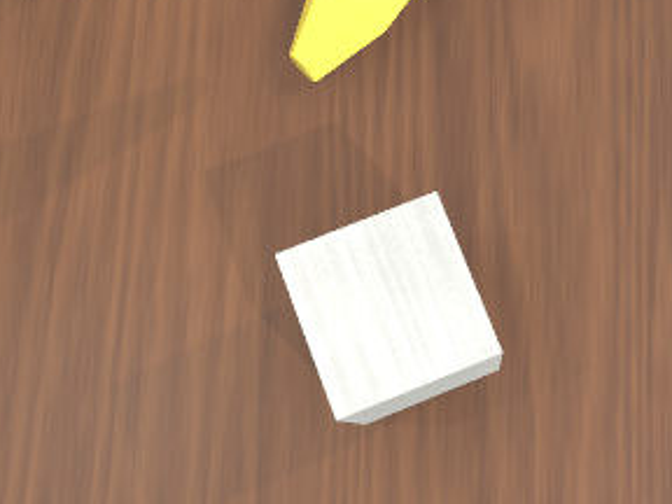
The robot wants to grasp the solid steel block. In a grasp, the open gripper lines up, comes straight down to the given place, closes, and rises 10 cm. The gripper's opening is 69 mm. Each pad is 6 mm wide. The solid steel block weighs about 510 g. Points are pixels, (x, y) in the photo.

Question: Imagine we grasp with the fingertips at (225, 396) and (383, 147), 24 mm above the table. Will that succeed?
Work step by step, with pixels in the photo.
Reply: Way in: clear.
The fingers overlap it by 25 mm from their tips.
They meet a corner or a slope.
That's too steep for friction to hold.
Answer: No.
